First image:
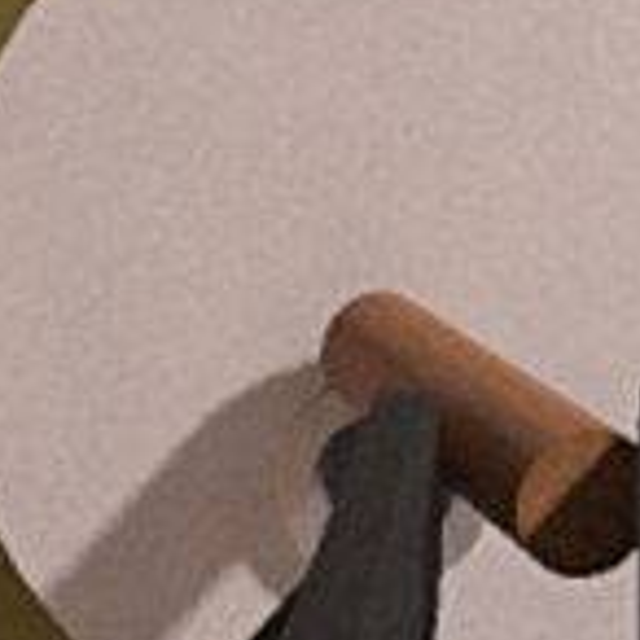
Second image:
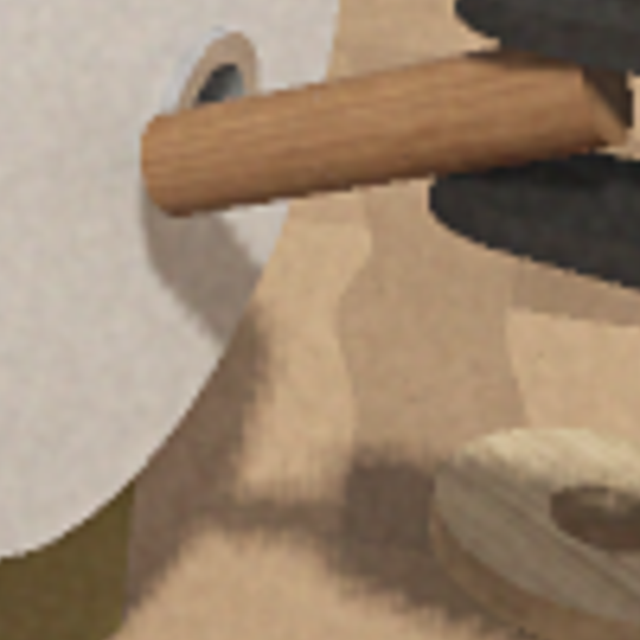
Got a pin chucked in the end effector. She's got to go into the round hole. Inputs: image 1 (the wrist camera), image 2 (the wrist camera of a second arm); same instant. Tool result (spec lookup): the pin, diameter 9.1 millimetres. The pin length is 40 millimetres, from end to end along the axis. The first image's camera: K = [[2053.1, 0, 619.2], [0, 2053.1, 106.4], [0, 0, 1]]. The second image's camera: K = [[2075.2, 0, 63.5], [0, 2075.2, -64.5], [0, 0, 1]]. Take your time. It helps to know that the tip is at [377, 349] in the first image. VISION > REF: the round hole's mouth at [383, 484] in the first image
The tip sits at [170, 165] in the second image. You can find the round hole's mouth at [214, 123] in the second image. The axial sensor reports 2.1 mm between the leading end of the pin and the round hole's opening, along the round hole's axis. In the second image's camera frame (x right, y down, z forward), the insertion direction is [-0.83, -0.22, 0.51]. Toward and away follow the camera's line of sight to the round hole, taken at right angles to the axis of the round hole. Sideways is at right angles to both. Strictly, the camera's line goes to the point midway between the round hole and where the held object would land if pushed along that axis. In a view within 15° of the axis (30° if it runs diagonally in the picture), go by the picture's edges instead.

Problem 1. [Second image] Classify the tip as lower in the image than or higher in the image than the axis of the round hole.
Lower

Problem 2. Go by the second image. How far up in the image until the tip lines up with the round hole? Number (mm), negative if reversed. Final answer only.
4.7

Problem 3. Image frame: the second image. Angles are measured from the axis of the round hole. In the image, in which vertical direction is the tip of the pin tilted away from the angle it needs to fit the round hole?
Down

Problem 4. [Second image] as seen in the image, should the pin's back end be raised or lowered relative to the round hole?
it should be lowered.

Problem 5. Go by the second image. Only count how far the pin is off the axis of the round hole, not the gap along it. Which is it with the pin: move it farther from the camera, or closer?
Move it farther from the camera, 10.4 mm.

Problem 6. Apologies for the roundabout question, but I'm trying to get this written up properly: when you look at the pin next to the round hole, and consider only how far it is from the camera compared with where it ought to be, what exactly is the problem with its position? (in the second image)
It's too close to the camera

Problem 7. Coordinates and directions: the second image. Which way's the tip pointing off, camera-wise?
Away from the camera.

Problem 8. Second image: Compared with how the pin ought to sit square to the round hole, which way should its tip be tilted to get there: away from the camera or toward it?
Toward it
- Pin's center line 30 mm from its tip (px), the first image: [525, 457]
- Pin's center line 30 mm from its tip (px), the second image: [486, 108]
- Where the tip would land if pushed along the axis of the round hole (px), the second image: [150, 158]
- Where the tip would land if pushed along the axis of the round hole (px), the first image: [381, 342]

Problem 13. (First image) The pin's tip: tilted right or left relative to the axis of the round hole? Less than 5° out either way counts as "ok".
Left

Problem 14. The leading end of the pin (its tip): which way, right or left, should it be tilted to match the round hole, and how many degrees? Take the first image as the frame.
Right, 23°
